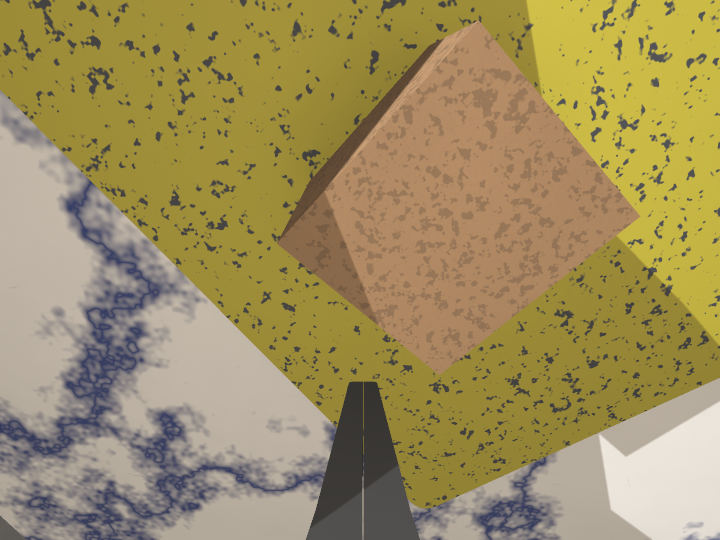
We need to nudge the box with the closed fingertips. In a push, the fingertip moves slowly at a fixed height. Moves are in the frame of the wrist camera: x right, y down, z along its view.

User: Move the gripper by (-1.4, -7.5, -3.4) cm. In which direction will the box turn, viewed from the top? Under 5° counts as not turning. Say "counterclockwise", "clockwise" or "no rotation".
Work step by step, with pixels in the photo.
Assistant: The push goes from (363, 389) to (321, 194).
In the photo, it goes mostly up.
The center of mass is at (433, 194).
The push's line passes left of the center of mass.
Pushing up, left of the center of mass, turns it clockwise.
Answer: clockwise

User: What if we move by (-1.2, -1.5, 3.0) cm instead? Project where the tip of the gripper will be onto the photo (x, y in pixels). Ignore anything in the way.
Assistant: (337, 341)

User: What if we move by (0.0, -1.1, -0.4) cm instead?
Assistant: (363, 365)

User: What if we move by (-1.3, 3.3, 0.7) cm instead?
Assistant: (332, 460)

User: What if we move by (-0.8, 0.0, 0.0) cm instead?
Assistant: (343, 389)

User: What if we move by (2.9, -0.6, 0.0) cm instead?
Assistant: (433, 374)
